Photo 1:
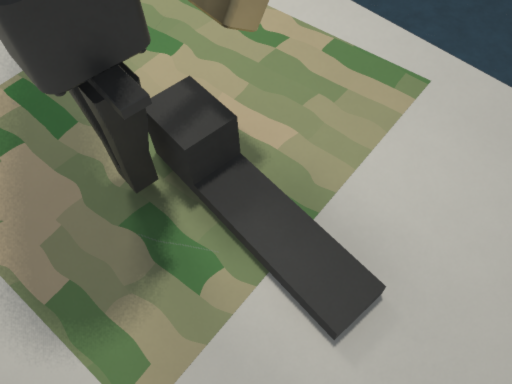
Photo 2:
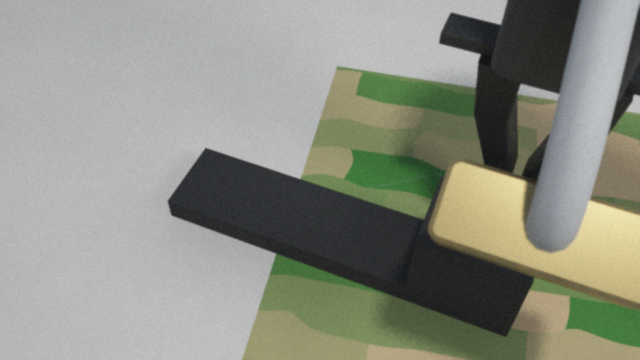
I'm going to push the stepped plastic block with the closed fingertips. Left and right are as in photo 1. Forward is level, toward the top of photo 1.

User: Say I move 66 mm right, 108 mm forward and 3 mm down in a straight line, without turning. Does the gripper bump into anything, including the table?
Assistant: Yes.
